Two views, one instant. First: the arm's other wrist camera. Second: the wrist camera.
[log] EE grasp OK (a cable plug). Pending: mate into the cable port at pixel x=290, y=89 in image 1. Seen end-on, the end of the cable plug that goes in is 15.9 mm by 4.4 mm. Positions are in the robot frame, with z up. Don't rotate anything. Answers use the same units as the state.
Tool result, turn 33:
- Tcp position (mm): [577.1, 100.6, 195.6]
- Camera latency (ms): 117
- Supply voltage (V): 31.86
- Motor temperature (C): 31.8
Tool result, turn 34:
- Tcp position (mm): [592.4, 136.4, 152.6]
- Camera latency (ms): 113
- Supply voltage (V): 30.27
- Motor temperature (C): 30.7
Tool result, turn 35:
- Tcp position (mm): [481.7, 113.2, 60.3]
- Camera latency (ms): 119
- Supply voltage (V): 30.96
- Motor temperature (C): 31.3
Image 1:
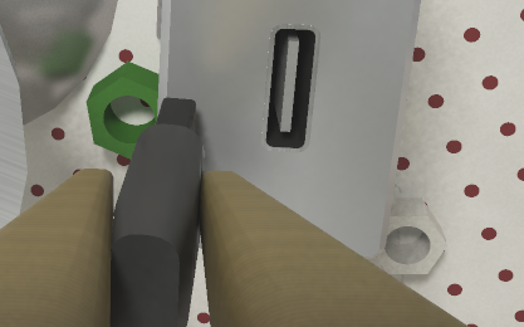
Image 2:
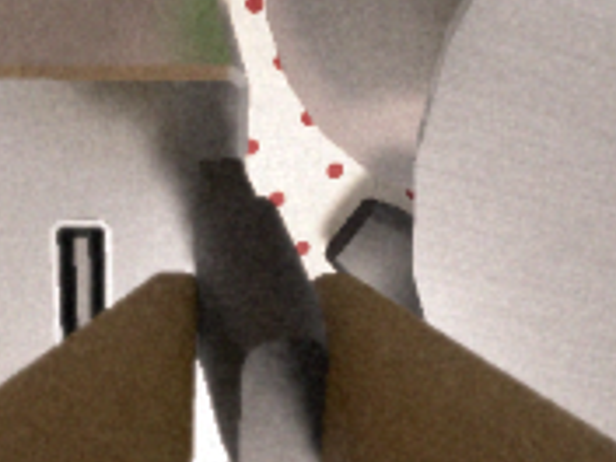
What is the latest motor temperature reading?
31.3 C
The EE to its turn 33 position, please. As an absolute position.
[577.1, 100.6, 195.6]
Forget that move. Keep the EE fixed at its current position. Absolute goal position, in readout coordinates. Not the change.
[481.7, 113.2, 60.3]
